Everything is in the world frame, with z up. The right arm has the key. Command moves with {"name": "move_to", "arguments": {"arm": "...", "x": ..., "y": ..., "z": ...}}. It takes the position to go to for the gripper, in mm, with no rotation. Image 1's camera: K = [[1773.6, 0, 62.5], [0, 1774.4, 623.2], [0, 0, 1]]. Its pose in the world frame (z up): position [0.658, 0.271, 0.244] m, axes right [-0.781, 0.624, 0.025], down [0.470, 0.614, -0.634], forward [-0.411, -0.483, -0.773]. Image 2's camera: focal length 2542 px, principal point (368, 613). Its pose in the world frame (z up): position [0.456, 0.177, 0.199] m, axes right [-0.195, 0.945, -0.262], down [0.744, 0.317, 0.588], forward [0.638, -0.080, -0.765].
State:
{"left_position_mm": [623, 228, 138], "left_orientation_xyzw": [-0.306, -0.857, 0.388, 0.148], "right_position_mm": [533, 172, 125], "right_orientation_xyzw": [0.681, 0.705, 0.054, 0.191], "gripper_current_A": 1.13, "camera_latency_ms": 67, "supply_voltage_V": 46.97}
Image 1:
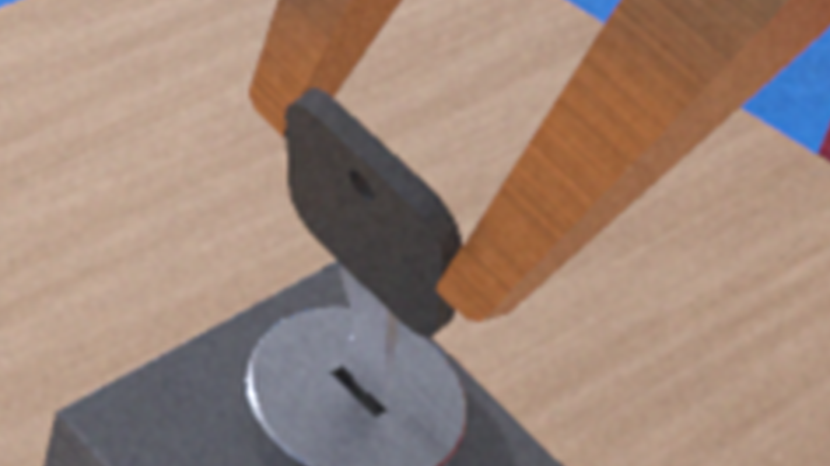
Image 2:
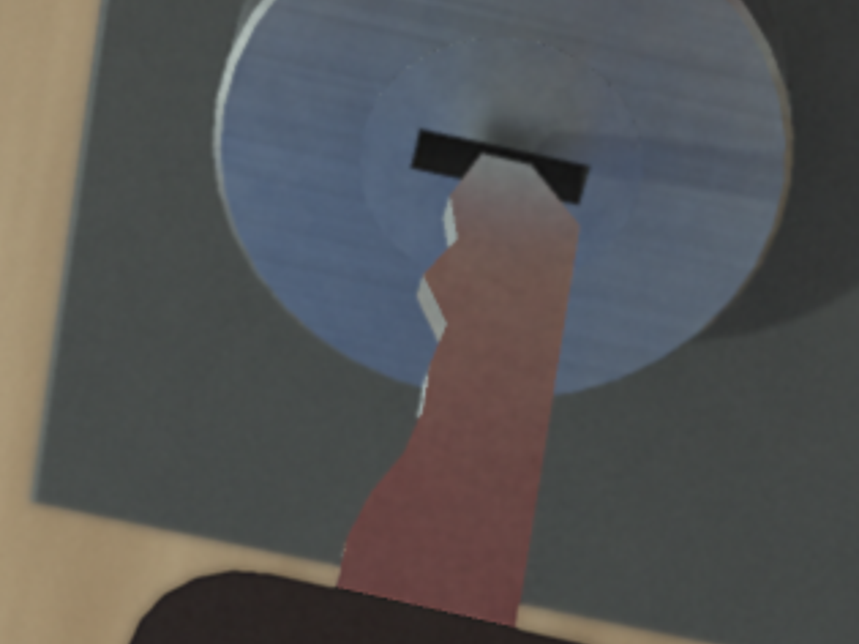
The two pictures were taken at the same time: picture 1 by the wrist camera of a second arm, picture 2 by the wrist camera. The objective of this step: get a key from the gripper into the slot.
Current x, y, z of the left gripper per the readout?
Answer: [623, 228, 138]
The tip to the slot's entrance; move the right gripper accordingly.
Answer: {"name": "move_to", "arguments": {"arm": "right", "x": 534, "y": 172, "z": 123}}
